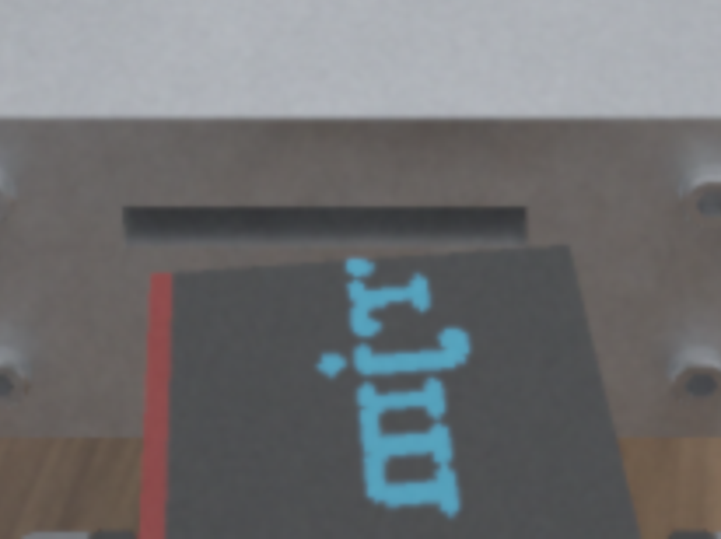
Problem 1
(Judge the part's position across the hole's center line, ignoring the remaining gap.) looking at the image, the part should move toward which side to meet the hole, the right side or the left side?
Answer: the left side
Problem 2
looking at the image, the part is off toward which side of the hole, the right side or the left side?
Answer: the right side
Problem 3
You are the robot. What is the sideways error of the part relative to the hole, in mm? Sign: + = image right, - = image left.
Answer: +2 mm
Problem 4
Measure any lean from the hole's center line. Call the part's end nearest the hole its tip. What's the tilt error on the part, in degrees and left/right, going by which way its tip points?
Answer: 5° left
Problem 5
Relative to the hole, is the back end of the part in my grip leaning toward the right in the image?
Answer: Yes
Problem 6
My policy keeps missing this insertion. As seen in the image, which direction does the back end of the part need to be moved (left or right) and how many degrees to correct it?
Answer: Left, 5 degrees
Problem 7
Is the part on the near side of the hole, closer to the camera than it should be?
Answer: Yes
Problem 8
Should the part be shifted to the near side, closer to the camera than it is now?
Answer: No
